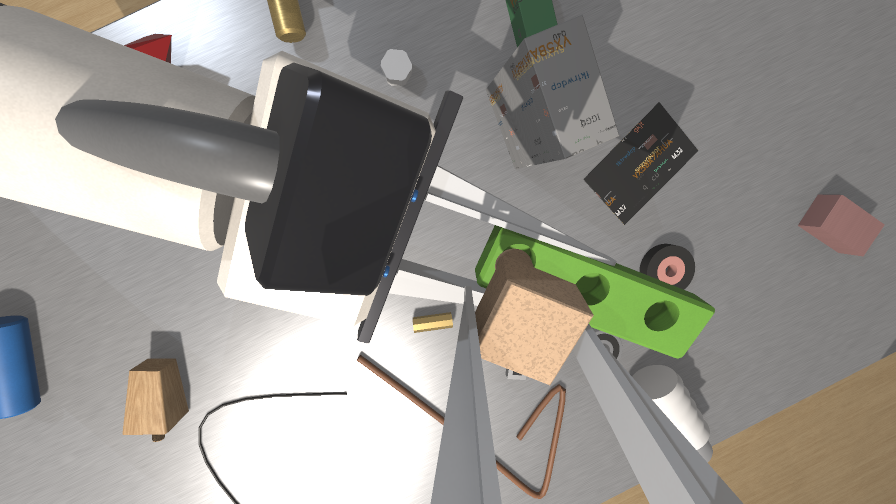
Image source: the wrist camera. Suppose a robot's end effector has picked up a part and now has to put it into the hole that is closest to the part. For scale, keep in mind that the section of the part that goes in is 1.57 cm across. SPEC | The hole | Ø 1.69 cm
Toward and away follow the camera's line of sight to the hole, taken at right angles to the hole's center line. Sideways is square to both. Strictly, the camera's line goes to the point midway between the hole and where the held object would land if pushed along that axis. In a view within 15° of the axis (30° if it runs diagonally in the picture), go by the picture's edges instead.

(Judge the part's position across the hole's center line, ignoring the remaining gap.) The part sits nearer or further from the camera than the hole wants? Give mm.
Nearer, 3.6 mm.
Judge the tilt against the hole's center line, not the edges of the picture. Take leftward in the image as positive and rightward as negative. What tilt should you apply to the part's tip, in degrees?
4°
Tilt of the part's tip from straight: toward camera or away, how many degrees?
Away, 2°
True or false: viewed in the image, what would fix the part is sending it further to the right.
True
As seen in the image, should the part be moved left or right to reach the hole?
Right
